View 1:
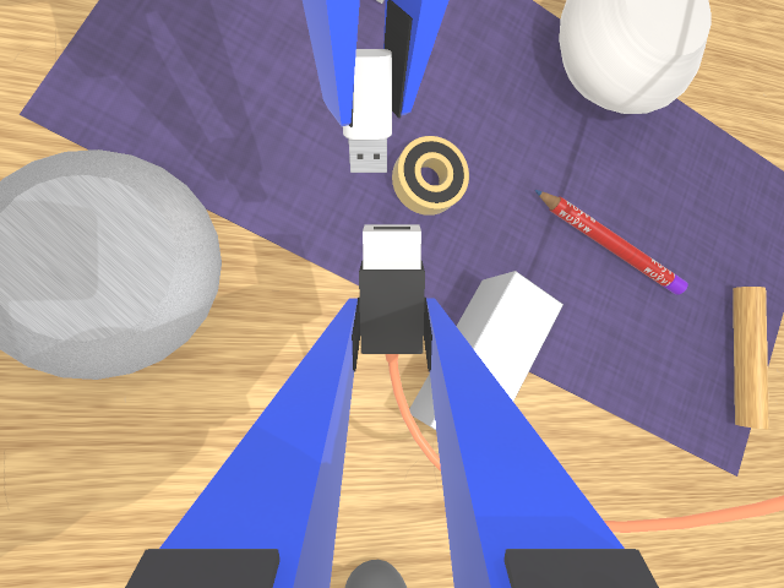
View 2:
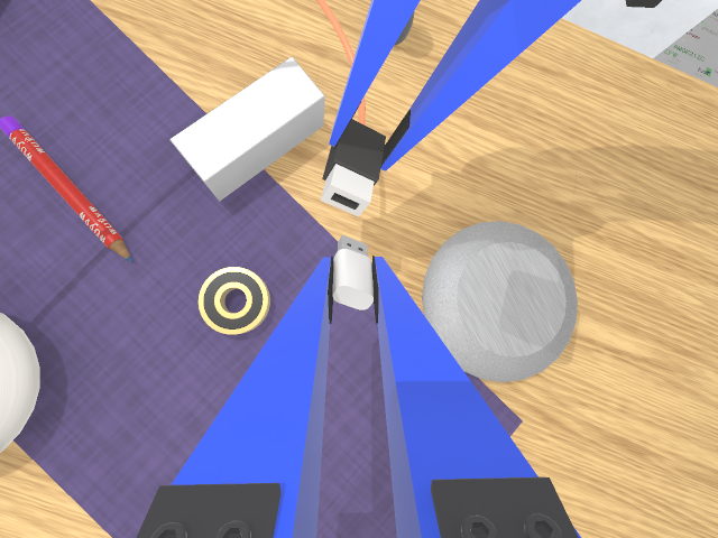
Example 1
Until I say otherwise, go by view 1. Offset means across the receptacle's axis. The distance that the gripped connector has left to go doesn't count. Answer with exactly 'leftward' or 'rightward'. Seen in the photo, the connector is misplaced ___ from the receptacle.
leftward

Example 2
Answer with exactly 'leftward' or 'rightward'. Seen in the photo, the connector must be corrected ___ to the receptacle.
rightward

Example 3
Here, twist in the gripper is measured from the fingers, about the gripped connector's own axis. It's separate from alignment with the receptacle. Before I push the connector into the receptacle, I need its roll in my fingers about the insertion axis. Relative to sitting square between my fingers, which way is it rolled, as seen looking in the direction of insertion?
Clockwise

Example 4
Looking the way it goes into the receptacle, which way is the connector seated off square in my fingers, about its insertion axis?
Clockwise

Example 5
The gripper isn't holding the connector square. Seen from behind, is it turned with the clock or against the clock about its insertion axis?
It's turned with the clock.

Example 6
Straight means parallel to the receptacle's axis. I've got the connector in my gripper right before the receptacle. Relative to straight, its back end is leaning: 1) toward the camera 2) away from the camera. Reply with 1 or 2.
1

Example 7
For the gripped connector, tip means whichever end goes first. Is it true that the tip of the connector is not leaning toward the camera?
Yes

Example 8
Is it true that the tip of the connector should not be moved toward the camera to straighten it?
No

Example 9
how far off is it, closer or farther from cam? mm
farther, 1 mm

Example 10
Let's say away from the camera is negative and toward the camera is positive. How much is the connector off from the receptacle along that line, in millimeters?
-1 mm

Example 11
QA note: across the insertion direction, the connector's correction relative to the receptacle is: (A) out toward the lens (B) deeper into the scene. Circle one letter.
A
